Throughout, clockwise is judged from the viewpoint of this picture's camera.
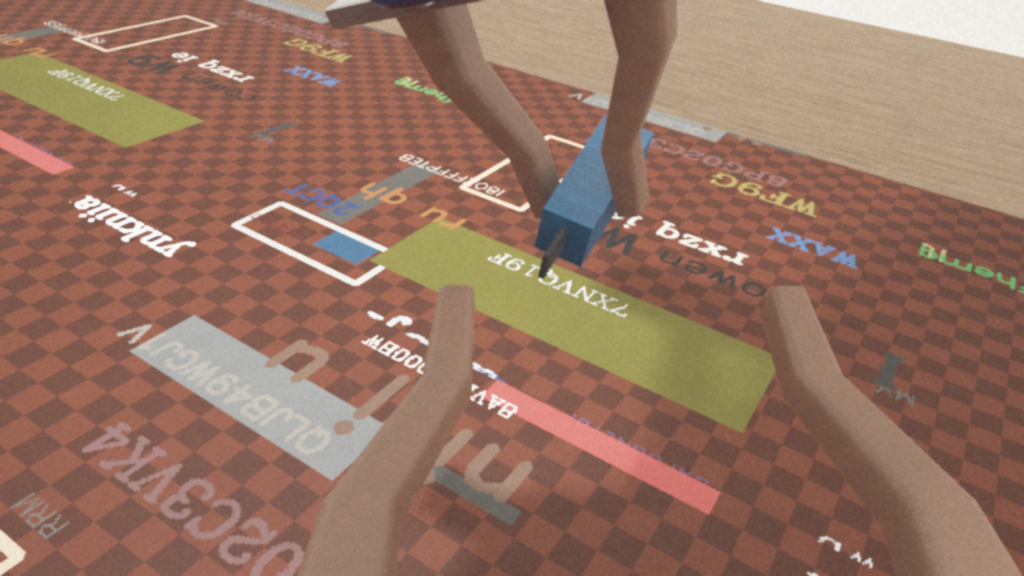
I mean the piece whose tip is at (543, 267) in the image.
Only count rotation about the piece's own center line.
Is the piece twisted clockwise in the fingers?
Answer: Yes
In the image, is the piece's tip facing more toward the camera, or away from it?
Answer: Toward
